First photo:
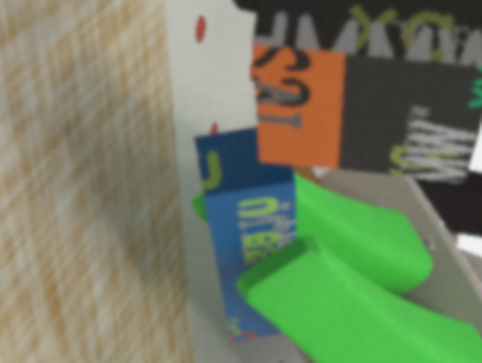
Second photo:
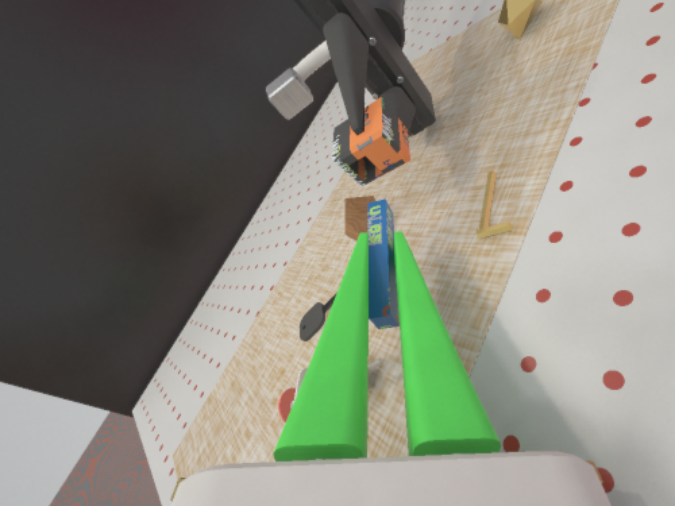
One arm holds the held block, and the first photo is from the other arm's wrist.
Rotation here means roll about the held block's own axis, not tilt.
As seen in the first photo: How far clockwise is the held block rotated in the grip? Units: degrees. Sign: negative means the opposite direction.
+18
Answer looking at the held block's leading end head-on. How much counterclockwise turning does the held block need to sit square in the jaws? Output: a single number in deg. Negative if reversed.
+18
